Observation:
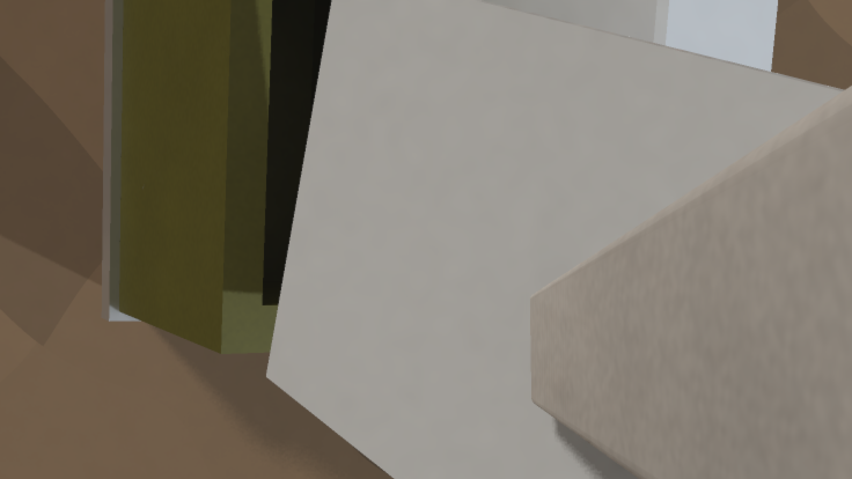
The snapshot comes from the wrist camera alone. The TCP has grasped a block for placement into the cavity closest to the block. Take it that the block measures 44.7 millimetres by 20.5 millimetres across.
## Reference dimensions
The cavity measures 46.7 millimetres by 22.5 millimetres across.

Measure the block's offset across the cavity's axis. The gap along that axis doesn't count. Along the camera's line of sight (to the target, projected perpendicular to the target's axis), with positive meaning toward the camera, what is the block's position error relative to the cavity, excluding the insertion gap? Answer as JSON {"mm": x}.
{"mm": 7.6}
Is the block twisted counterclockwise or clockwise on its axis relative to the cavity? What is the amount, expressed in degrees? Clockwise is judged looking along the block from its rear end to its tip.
0°
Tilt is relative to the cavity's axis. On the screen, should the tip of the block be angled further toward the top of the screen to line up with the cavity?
No
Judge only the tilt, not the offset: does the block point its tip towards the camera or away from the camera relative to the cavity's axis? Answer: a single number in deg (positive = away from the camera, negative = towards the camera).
-7
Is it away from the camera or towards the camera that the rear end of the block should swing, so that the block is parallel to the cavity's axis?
towards
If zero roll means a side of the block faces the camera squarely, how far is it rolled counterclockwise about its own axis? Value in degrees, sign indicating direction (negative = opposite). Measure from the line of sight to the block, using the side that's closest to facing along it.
18
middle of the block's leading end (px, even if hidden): (370, 187)
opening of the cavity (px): (347, 130)
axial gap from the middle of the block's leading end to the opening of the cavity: 19.2 mm
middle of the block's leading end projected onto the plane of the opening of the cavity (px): (297, 184)
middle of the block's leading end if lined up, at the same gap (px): (425, 125)
